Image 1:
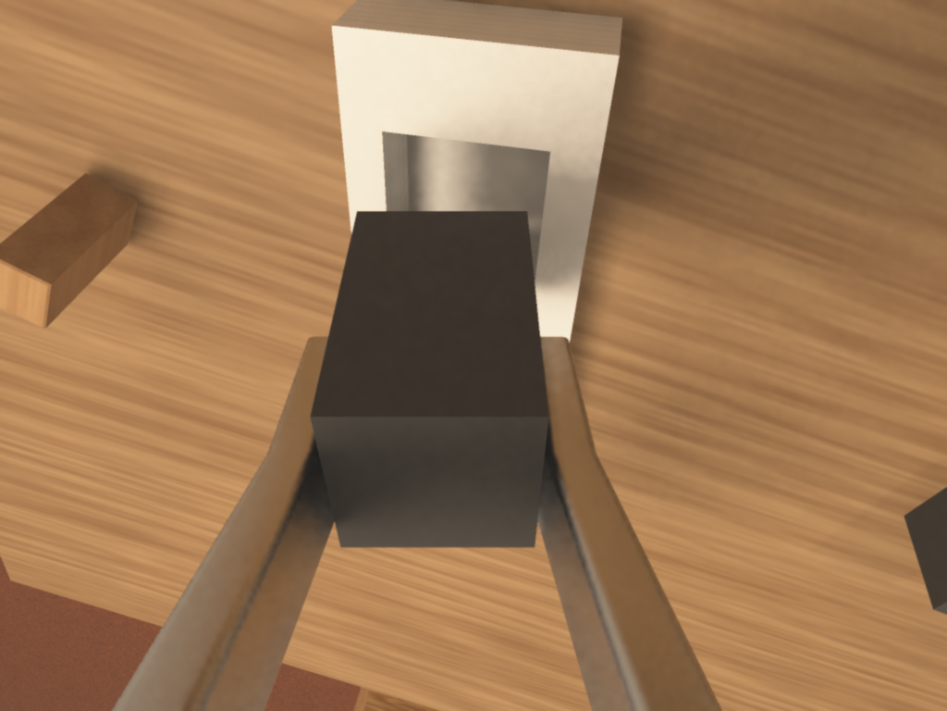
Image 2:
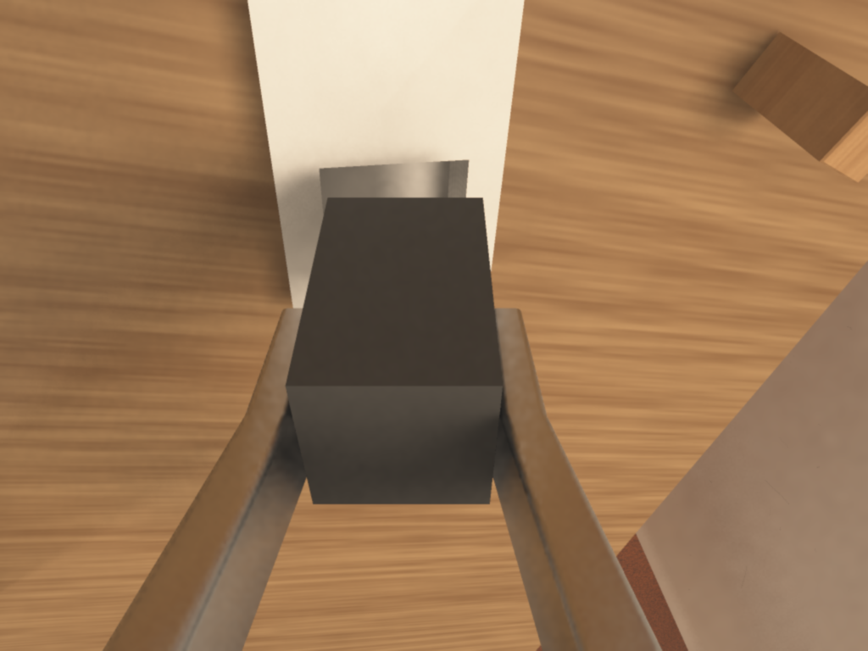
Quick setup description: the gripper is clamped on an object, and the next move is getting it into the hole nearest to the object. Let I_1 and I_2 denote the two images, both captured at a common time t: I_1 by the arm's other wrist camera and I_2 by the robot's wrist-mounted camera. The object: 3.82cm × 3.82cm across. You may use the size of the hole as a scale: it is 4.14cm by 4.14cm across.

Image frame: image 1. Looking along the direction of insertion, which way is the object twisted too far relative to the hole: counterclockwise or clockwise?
counterclockwise

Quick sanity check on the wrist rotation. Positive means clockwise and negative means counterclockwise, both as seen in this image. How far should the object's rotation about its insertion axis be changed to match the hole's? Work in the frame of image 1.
2°

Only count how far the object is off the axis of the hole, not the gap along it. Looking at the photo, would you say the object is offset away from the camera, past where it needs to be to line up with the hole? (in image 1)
Yes

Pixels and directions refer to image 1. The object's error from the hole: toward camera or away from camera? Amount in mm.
Away from camera, 4.5 mm.

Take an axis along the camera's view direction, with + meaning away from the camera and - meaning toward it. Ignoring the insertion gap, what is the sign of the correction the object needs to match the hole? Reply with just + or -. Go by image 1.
-

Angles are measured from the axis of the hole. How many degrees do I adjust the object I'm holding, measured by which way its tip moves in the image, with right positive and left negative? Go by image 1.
10°

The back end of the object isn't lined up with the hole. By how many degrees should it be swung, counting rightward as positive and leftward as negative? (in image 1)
-10°

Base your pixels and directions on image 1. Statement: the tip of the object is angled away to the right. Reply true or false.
false
